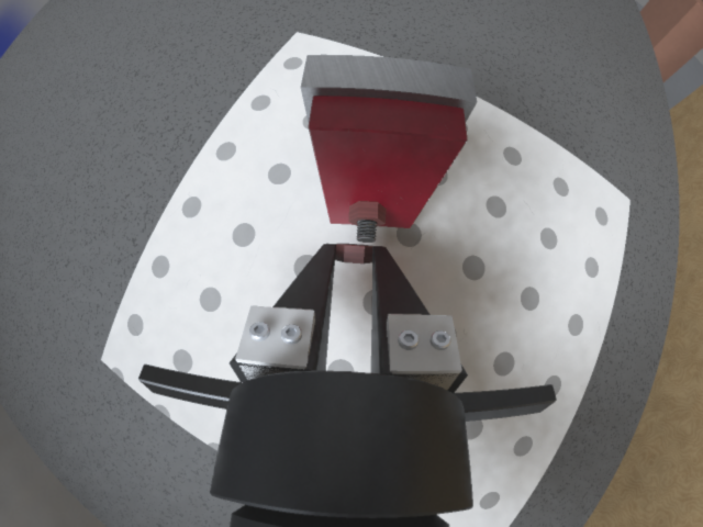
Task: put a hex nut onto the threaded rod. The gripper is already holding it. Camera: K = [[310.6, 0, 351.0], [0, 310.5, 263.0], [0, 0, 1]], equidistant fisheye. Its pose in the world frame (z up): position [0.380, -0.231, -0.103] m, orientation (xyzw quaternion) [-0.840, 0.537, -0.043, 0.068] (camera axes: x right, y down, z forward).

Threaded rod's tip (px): (366, 240)

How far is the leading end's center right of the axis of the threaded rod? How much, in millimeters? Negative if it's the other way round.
-4.4
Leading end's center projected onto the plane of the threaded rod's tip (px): (355, 240)

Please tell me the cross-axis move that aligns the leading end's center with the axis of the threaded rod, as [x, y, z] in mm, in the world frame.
[1.6, -4.1, 0.2]

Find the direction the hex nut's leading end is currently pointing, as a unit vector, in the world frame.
[0.90, 0.34, 0.26]

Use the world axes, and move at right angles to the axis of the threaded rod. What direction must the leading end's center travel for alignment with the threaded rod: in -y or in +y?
-y

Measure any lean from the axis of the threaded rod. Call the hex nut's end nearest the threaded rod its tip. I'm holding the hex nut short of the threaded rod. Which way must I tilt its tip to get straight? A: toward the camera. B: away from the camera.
B

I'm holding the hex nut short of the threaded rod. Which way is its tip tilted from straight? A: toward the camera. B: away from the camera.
A
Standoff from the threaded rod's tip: 1.8 mm
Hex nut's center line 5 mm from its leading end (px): (353, 257)
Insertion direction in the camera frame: [0.06, -0.99, 0.16]
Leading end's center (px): (354, 244)
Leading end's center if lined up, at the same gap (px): (365, 244)
